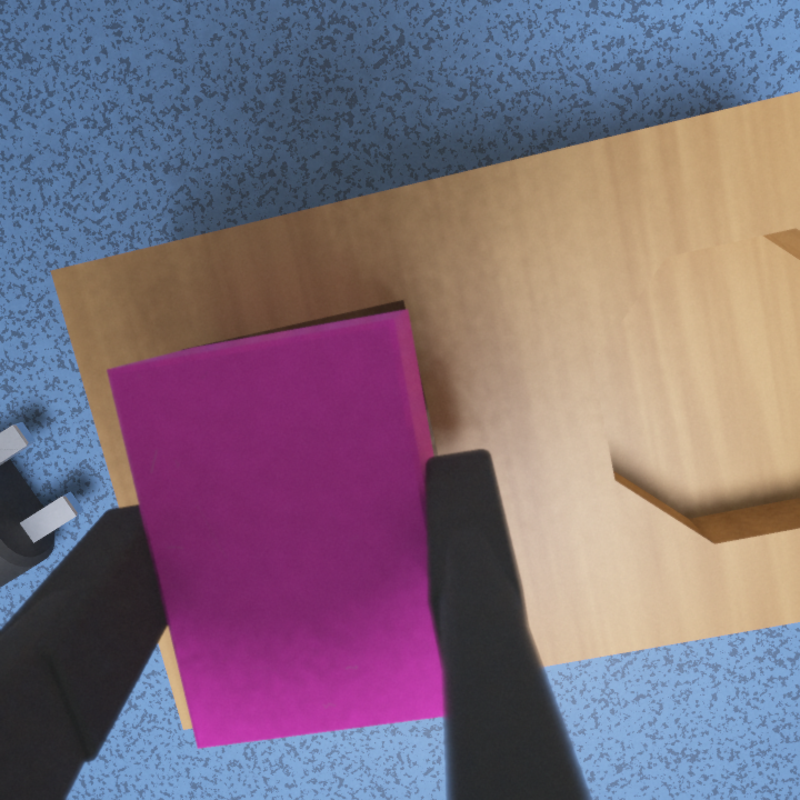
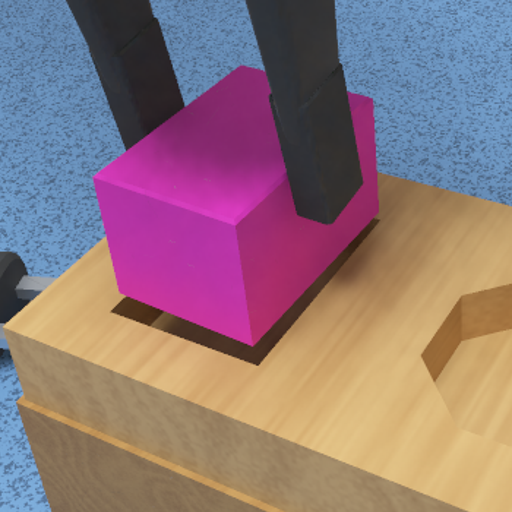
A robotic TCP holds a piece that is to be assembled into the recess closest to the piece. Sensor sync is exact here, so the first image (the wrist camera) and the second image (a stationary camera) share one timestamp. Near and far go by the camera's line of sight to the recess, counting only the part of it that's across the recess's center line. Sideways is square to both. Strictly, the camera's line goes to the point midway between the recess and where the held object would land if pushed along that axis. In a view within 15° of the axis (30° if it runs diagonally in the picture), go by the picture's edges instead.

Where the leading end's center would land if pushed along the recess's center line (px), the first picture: (332, 474)
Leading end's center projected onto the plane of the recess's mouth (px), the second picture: (255, 263)
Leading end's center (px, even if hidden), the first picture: (330, 478)
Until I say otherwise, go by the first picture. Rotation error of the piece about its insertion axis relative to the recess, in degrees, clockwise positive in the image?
+2
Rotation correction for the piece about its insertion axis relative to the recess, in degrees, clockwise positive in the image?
-2
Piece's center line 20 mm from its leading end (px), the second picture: (244, 184)
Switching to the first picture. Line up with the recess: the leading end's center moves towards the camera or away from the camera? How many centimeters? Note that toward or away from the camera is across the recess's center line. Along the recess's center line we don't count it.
0.11 cm away
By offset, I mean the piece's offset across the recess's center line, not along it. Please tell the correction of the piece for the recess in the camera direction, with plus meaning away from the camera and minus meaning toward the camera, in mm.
+1.1 mm
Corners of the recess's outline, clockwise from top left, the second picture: (109, 311), (244, 182), (380, 220), (258, 366)
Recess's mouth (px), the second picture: (250, 264)
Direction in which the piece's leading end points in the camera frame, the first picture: [0.06, -0.16, 0.99]
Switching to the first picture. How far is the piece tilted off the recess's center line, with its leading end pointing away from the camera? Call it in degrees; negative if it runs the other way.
0
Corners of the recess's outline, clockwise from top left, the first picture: (181, 349), (403, 299), (470, 603), (260, 642)
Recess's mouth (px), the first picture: (328, 478)
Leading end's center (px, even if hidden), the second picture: (254, 253)
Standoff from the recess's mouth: 0.30 cm
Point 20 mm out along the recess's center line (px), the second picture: (241, 195)
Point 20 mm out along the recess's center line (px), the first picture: (307, 513)
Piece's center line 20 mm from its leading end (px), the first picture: (308, 514)
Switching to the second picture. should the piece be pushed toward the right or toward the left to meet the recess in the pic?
toward the left
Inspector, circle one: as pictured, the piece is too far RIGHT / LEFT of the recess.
Right
